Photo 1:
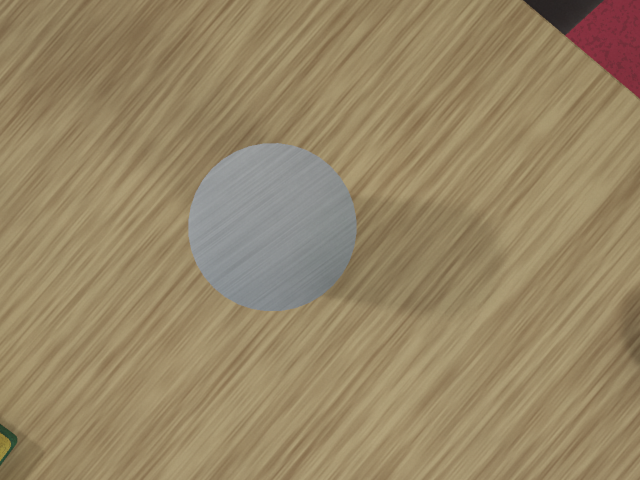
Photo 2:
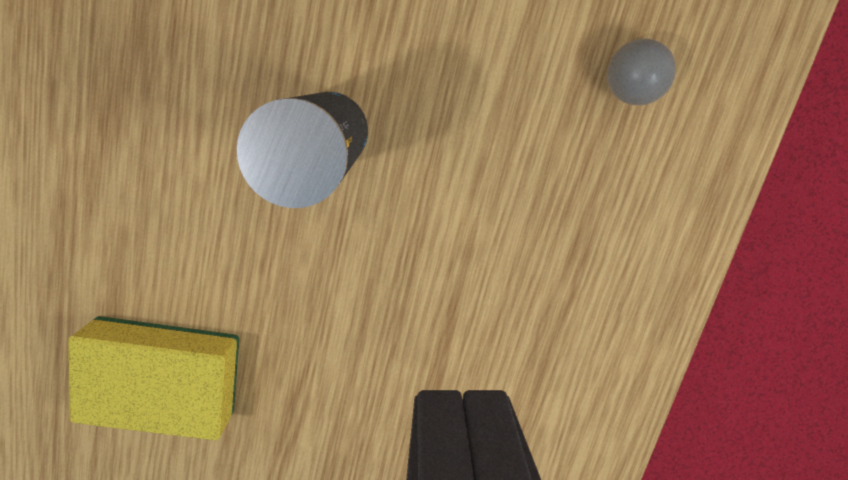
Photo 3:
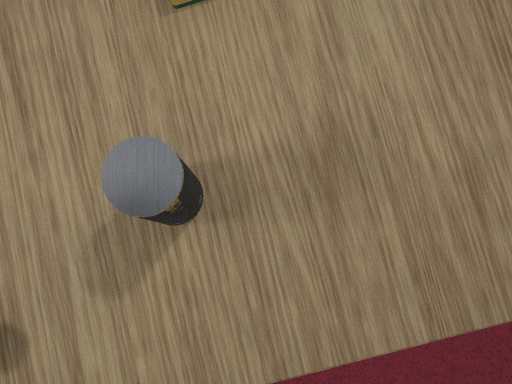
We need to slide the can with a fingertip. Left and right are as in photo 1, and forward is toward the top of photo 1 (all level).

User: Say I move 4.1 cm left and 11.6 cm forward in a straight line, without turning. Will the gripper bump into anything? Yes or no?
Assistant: No
